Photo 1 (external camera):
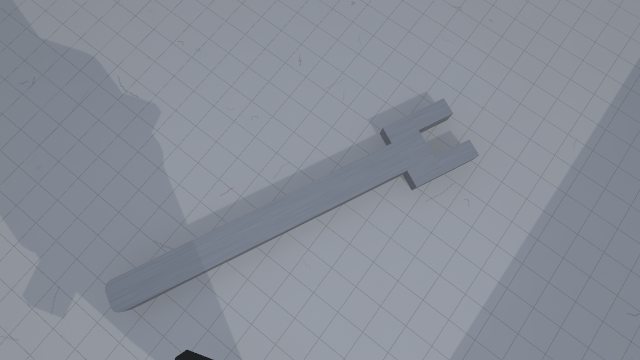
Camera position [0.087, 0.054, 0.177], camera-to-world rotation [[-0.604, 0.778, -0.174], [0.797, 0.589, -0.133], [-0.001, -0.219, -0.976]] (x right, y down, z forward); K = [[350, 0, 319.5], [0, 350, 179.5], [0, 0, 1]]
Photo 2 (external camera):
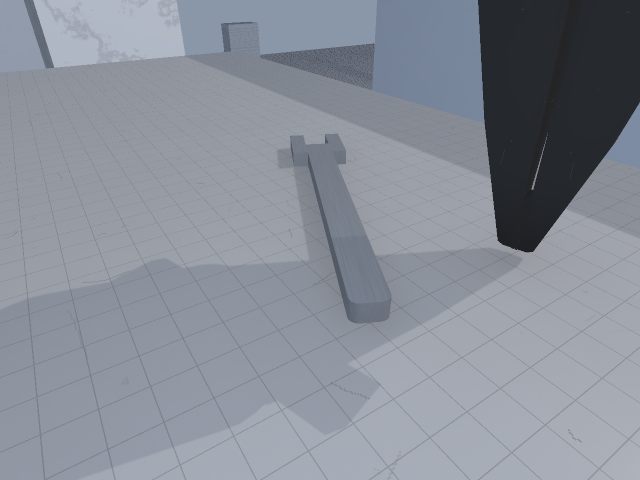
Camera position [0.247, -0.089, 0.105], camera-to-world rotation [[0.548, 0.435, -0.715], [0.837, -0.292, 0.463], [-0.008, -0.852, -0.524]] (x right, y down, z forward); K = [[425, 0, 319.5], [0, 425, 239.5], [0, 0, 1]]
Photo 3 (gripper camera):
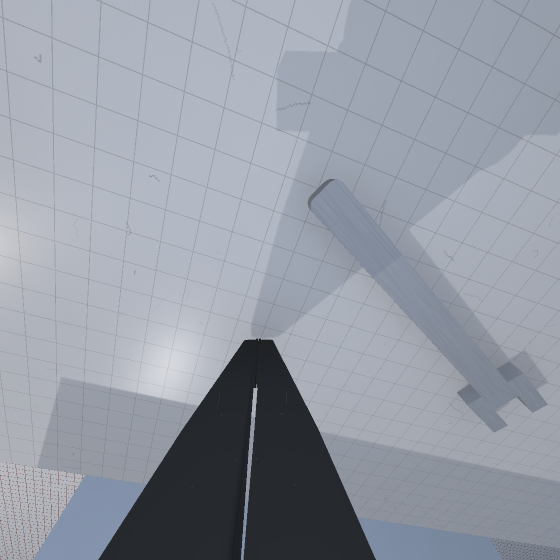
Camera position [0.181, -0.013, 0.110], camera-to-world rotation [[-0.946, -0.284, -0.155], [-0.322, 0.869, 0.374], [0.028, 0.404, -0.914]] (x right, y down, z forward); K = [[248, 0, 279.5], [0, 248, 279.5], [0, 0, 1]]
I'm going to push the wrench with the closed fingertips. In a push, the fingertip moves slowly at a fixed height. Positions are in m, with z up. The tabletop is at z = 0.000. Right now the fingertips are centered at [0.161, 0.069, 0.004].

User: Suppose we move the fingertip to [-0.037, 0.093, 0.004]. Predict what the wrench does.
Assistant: It slides along with almost no turn.

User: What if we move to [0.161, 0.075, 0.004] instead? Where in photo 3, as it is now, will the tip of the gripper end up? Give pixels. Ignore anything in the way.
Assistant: [255, 352]

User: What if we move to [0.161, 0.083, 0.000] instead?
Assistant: [252, 358]

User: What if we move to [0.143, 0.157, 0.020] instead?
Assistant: [245, 478]
